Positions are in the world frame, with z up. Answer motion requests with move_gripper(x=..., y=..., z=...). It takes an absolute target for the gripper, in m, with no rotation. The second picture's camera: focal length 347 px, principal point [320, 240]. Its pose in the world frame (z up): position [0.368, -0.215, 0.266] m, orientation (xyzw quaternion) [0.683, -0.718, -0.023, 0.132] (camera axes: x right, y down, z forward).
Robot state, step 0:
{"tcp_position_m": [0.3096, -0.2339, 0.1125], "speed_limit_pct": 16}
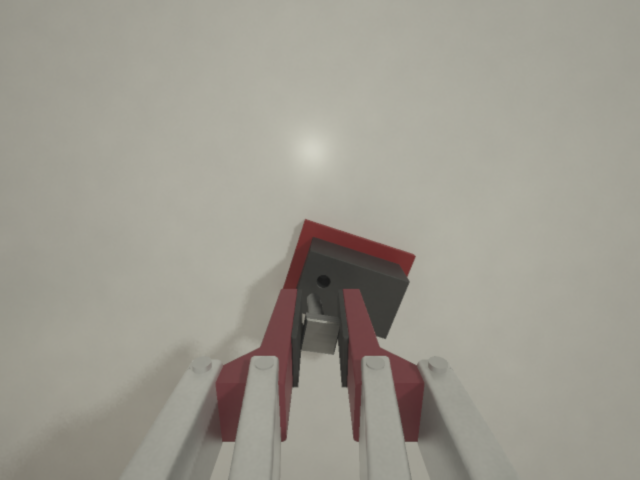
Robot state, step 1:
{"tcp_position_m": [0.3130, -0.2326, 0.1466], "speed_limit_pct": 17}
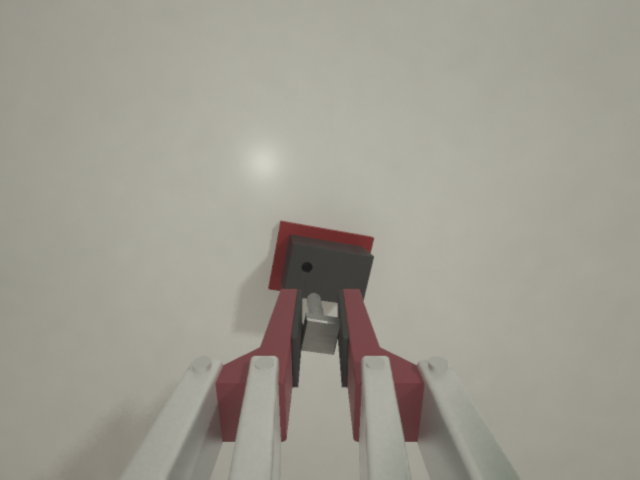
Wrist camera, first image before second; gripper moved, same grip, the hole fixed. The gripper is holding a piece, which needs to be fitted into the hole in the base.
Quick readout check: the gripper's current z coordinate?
0.1466 m
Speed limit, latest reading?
17%
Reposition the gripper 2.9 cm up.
move_gripper(x=0.3130, y=-0.2326, z=0.1756)
